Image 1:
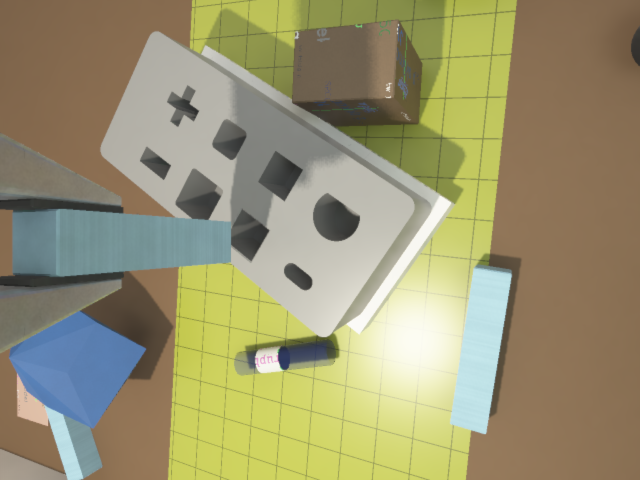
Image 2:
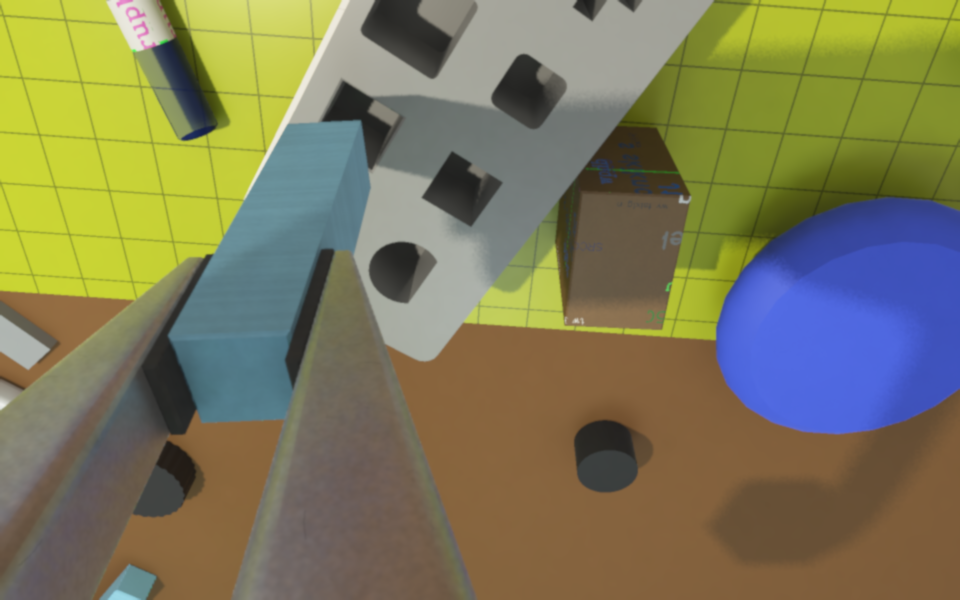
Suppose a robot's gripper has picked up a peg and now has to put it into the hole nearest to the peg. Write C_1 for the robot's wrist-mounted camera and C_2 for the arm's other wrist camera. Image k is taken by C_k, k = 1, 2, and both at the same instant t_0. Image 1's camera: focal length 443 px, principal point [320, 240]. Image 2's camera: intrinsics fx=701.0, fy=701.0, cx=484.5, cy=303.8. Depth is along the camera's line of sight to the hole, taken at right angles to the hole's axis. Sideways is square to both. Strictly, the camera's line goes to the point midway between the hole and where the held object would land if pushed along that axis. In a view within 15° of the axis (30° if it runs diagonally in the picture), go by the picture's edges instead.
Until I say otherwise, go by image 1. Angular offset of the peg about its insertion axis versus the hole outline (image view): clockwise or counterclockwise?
counterclockwise
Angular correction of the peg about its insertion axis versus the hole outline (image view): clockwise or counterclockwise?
clockwise
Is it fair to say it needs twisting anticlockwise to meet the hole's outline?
No
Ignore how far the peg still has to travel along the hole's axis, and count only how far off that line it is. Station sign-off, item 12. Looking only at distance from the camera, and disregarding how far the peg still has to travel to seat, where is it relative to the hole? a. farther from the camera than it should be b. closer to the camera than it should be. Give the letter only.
a
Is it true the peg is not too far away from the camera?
No
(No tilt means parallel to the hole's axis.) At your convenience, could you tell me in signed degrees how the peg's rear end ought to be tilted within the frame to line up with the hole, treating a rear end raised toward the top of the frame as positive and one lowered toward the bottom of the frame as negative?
-3°
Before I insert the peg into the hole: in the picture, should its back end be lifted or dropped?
Dropped
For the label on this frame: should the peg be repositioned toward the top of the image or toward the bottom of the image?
Top
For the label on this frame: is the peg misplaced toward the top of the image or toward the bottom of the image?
Bottom
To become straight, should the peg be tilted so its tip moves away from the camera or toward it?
It should be tilted so its tip moves toward the camera.
